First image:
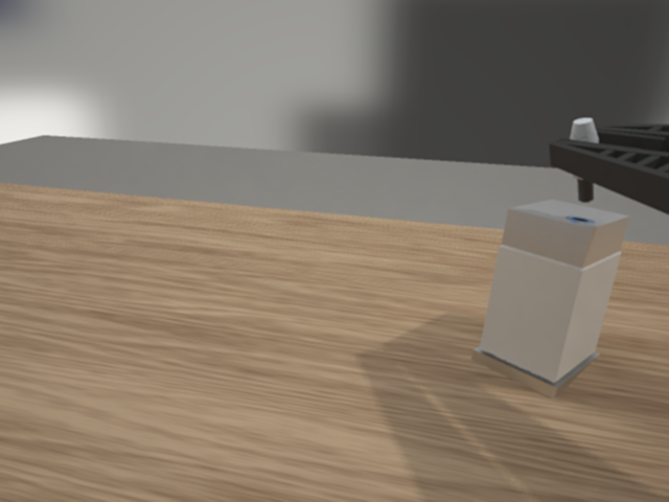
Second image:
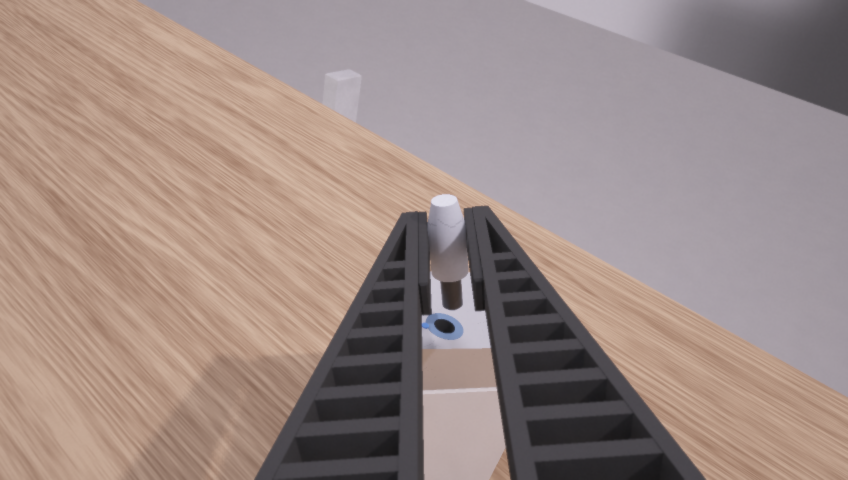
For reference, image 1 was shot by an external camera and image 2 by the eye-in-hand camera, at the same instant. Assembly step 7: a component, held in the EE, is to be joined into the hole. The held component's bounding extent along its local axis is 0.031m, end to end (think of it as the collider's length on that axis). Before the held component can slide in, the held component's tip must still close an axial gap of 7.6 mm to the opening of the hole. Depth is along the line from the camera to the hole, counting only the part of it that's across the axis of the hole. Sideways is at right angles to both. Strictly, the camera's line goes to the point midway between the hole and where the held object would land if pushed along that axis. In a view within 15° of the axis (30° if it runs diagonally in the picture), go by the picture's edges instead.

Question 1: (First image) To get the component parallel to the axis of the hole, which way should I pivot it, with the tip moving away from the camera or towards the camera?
Towards

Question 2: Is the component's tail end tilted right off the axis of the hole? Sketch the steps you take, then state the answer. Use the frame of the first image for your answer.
Tip at [586, 200]
30 mm back along its center line: [583, 124]
If it were straight, that would be at [605, 120]
The difference has a component of 20.5 px left
At about 3.03 px/mm, that's 20.5 / 3.03 = 6.8 mm
Its tail end leans asin(6.8 / 30) = 13° that way, so its tip points right
So: No

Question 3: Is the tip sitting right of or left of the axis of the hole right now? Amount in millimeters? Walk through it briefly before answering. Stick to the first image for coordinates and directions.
Tip at [586, 200], hole at [580, 219]
Gap along the axis ≈ 7.6 mm
Pushed straight in, it lands at [581, 220]
Its miss has a component of 1.5 px right
Scale that way ≈ 2.83 px/mm
Offset = 1.5 / 2.83 = 0.5 mm
So: Right, 0.5 mm
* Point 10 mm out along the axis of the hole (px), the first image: [586, 194]
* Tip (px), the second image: [452, 306]
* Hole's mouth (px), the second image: [444, 326]
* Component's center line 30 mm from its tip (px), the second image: [444, 205]
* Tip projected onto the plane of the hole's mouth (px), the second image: [444, 327]
